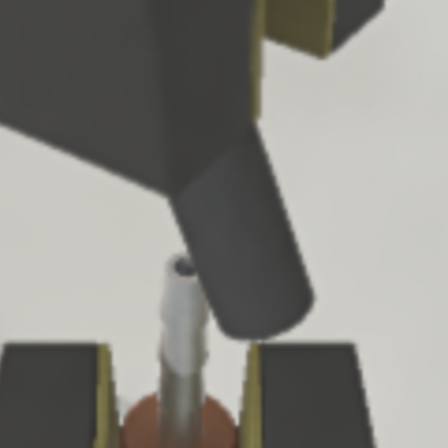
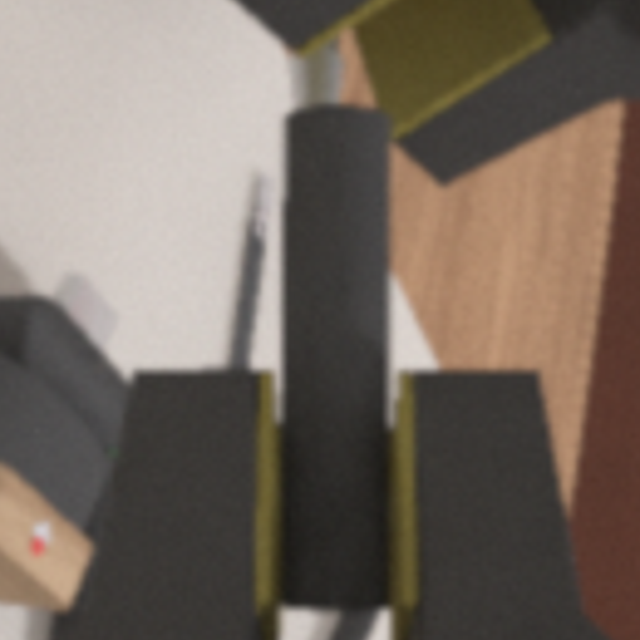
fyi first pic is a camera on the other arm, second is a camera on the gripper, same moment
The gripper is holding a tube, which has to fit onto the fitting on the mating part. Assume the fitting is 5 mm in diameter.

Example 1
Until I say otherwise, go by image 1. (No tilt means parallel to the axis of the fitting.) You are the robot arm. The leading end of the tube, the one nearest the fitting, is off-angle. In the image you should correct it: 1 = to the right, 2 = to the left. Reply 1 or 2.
2

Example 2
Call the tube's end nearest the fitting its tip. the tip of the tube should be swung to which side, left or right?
left

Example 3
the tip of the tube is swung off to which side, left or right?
right

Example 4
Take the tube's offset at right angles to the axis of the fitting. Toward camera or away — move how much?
6.3 mm away from the camera.

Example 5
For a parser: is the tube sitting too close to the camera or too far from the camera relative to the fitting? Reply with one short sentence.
It is too close to the camera.

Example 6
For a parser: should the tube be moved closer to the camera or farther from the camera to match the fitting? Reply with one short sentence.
It should be moved farther from the camera.

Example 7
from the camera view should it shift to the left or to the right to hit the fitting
to the left

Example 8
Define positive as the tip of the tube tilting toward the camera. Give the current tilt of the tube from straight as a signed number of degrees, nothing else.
13.7
